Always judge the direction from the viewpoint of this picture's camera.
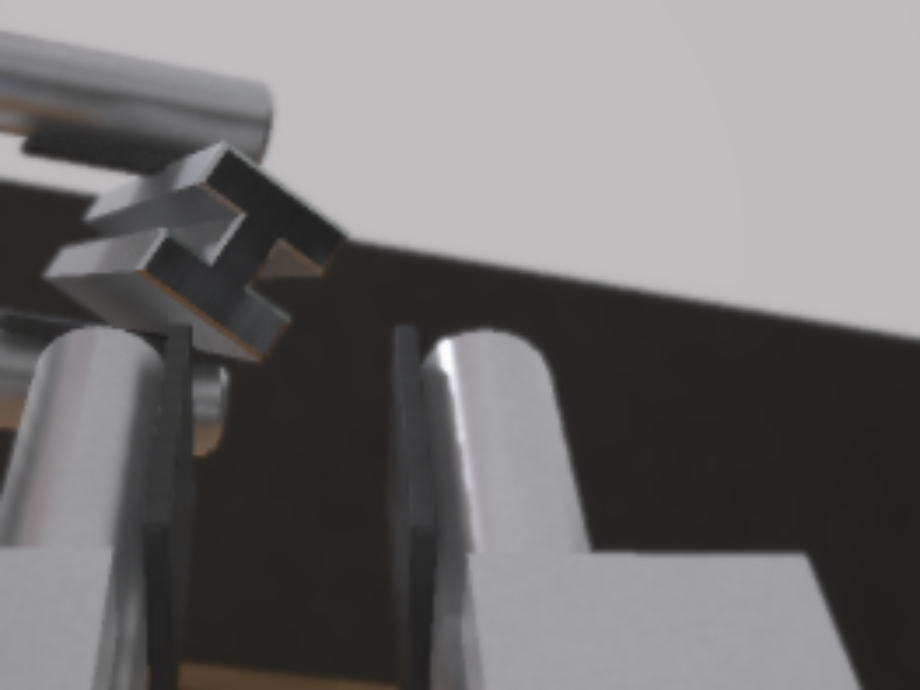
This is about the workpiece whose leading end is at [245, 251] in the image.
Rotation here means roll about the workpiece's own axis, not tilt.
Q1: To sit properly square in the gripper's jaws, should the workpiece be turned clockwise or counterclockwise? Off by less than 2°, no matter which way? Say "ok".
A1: Counterclockwise

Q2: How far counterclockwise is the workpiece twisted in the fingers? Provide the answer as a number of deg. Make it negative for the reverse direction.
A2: -26
